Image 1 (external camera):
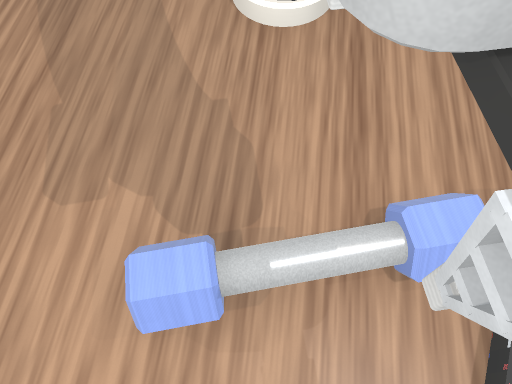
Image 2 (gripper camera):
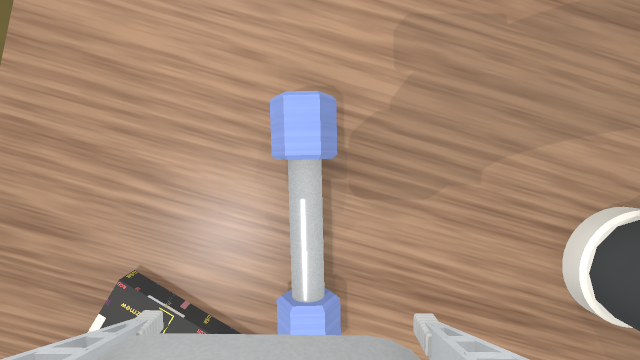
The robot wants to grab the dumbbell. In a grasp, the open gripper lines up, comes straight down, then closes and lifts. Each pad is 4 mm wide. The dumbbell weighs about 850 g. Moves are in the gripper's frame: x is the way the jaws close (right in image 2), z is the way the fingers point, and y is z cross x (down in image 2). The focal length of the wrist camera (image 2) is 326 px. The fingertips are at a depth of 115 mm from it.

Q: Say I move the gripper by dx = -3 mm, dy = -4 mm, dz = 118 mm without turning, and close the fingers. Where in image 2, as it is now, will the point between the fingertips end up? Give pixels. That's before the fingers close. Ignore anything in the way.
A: (299, 232)

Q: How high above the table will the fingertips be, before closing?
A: 25 mm

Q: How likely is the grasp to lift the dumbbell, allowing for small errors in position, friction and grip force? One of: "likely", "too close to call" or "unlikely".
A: too close to call

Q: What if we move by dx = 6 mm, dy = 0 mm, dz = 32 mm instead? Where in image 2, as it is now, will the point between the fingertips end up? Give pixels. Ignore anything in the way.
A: (307, 285)

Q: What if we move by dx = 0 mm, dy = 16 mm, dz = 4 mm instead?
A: (290, 358)

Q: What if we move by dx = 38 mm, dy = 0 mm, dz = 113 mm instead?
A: (357, 240)

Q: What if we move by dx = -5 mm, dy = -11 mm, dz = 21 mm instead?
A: (282, 270)
